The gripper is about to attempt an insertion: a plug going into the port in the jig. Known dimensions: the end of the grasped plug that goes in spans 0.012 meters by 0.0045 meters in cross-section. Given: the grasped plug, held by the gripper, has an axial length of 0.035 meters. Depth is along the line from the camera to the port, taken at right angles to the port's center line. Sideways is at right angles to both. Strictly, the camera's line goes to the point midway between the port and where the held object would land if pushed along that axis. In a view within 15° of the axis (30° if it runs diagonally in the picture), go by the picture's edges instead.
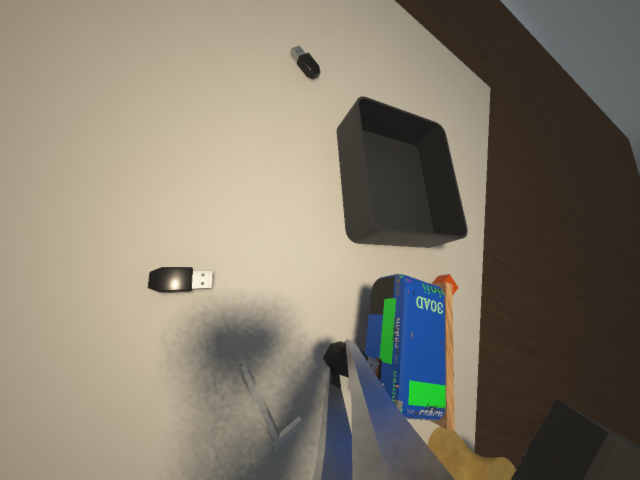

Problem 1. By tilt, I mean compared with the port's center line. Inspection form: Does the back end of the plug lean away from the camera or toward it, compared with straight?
The back end leans 8° toward the camera.

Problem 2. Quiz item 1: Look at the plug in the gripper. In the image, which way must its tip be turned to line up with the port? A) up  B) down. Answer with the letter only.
A

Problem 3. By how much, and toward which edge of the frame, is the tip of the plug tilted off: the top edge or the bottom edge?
8° toward the bottom edge

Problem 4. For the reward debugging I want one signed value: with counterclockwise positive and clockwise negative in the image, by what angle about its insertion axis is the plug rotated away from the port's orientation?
-26°

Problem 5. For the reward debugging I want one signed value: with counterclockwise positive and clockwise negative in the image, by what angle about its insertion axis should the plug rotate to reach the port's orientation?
26°

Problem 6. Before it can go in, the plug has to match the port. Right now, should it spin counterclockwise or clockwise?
counterclockwise

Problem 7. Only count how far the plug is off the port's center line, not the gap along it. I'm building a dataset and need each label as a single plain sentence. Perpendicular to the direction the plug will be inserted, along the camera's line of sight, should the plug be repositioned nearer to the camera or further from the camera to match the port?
It should be repositioned nearer to the camera.
